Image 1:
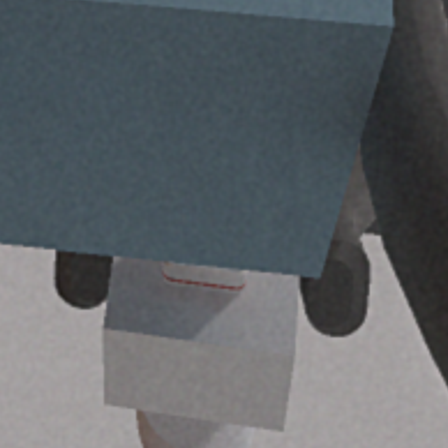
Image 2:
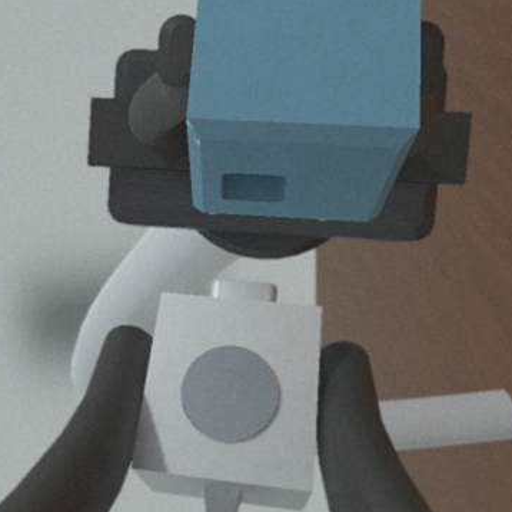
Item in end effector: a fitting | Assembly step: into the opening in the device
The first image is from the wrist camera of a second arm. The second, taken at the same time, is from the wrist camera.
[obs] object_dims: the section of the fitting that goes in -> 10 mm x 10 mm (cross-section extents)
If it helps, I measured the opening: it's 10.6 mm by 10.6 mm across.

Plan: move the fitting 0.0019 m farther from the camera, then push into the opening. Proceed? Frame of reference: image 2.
No. Tilt the fitting's back end 2° right and 3° farther from the camera, pivoting on its leading end. Turn it 3° clockwise, as seen from its back end. Then make that move, and slide it straight in.
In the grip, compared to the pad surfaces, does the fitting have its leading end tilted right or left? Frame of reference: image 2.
right
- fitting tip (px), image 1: (208, 231)
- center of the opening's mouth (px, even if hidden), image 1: (217, 164)
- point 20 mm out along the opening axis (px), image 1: (204, 251)
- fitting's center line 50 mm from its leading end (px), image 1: (198, 378)
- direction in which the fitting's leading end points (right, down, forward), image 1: [-0.07, -0.62, -0.78]
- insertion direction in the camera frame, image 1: [-0.03, -0.66, -0.75]
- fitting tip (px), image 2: (245, 292)
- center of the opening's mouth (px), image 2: (253, 188)
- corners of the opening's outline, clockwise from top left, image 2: (221, 173), (288, 176), (283, 203), (221, 200)
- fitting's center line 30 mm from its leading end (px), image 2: (224, 484)
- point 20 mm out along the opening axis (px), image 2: (245, 304)
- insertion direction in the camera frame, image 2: [0.10, -0.96, 0.27]
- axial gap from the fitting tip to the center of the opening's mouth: 0.0185 m
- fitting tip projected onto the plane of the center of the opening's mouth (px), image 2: (252, 183)
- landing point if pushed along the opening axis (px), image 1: (220, 149)
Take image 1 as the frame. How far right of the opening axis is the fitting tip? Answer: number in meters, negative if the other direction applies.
0.0001
